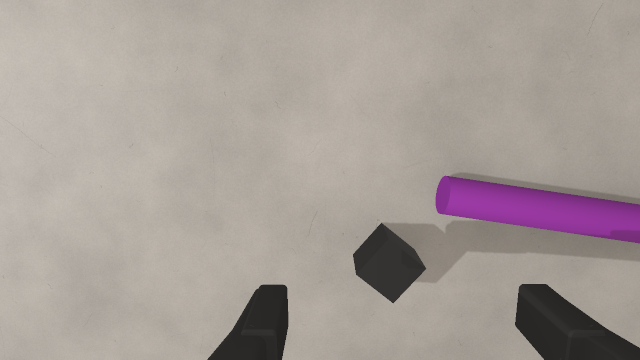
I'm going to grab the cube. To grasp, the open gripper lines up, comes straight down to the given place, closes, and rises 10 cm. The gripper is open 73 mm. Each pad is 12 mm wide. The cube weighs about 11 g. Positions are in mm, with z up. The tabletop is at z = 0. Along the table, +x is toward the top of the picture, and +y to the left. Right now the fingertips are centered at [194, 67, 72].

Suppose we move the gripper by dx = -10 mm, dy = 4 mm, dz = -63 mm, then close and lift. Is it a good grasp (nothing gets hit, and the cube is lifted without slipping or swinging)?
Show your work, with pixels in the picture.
Open fingertips: [295, 255] and [440, 254]
Their height above the table: 9 mm
Way in: clear.
The fingers overlap it by 14 mm from their tips.
Width at the pads: 31 mm
Once gripped, the pads press on it head-on.
Weight: about 11 g
Center of mass: [387, 261], 2 mm horizontally from the middle of where it's gripped
The pads can hold that.
Answer: Yes
